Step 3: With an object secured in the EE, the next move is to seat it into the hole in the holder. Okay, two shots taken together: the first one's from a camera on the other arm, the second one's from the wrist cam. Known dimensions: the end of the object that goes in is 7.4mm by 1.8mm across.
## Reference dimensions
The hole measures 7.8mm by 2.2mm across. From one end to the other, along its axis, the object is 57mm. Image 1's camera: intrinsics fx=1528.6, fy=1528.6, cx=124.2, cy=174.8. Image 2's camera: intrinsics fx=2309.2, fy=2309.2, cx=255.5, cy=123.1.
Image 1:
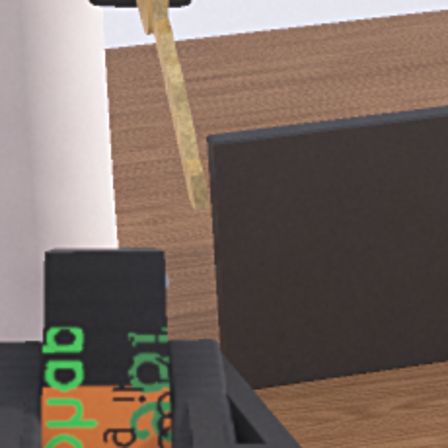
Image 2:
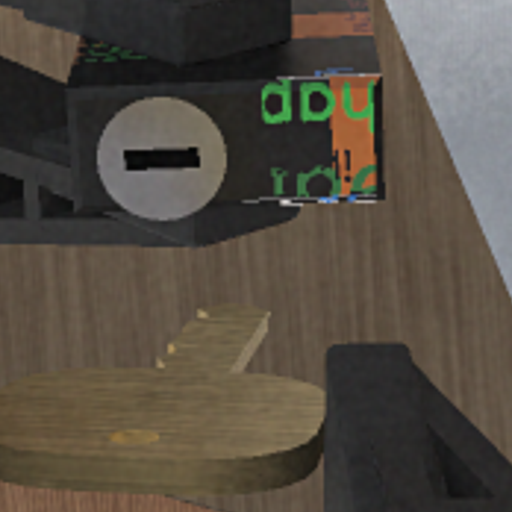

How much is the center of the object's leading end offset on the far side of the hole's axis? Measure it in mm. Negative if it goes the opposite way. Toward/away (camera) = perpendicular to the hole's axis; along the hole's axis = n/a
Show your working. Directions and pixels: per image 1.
Image 1: leading end at (201, 206), hole at (112, 283)
Image 2: leading end at (235, 312), hole at (161, 159)
Let g be the gap along the axis, d the offset away from image 1's camera, and s the offset to the right in image 1
s ≈ 11.2 mm
In image 1 it looks 9.8 mm out along the axis: 0.88 g - 0.47 d + 0.02 s = 9.8
In image 2 it looks 9.1 mm across the axis (right is positive): 0.99 d + 0.13 s = 9.1
Solving: g = 15.0 mm, d = 7.7 mm
=> 7.7
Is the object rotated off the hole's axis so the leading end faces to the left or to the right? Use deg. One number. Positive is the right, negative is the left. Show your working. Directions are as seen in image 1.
Leading end at (201, 206)
20 mm back along its center line: (171, 71)
If it were straight, that would be at (195, 80)
The difference has a component of 23.3 px to the left
At about 7.42 px/mm, that's 23.3 / 7.42 = 3.1 mm
Its tail end leans asin(3.1 / 20) = 9° that way, so its leading end points to the right
=> 9
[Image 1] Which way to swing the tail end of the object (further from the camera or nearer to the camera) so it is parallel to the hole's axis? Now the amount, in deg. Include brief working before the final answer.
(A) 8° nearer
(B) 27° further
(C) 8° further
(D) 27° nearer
Leading end at (201, 206)
20 mm back along its center line: (171, 71)
If it were straight, that would be at (195, 80)
The difference has a component of 12.6 px nearer to the camera
At about 4.38 px/mm, that's 12.6 / 4.38 = 2.9 mm
Its tail end leans asin(2.9 / 20) = 8° that way, so its leading end points further from the camera
=> C
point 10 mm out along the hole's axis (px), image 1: (112, 211)
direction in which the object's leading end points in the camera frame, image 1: [0.18, 0.90, -0.41]
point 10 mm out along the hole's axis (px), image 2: (158, 189)
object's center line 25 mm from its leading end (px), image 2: (192, 372)
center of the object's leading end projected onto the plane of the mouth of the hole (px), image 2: (236, 260)
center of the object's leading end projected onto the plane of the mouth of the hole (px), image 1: (206, 310)
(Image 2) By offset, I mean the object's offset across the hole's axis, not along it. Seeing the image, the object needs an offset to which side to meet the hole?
The left
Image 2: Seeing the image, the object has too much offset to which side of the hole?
The right
